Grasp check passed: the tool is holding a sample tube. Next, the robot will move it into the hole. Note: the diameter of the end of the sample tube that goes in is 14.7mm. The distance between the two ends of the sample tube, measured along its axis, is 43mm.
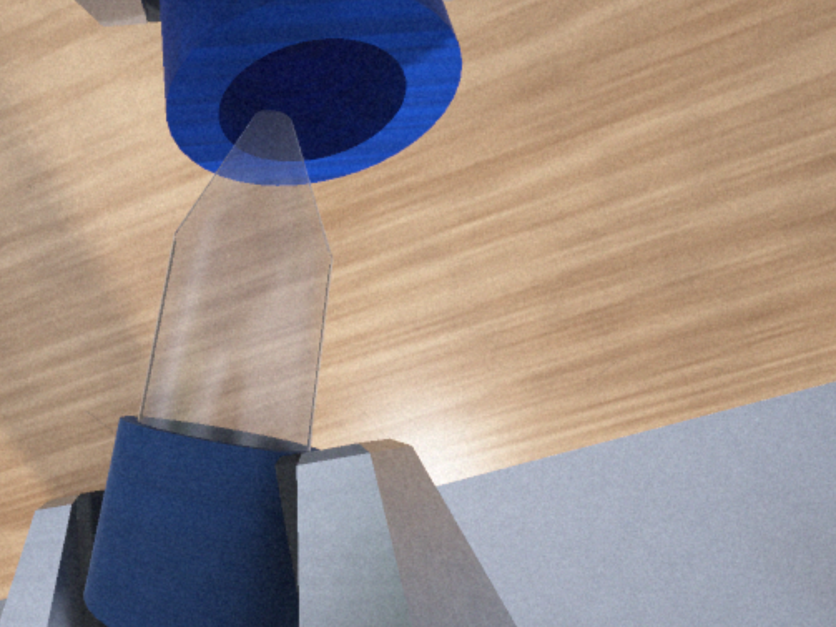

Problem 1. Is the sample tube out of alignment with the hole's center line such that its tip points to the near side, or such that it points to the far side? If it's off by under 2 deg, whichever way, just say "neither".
Near side
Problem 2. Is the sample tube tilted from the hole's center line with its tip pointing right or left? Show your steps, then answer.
Tip at (273, 119)
30 mm back along its center line: (222, 440)
If it were straight, that would be at (324, 442)
The difference has a component of 107.9 px left
At about 12.52 px/mm, that's 107.9 / 12.52 = 8.6 mm
Its tail end leans asin(8.6 / 30) = 17° that way, so its tip points right
Answer: Right
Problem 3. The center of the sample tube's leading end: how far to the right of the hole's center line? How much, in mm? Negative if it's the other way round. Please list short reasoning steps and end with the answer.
Tip at (273, 119), hole at (311, 108)
Gap along the axis ≈ 0.7 mm
Pushed straight in, it lands at (272, 113)
Its miss has a component of 39.5 px left
Scale that way ≈ 10.29 px/mm
Offset = 39.5 / 10.29 = 3.8 mm
Answer: -3.8
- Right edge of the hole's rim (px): (406, 89)
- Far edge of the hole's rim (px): (317, 158)
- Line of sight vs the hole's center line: 53 deg
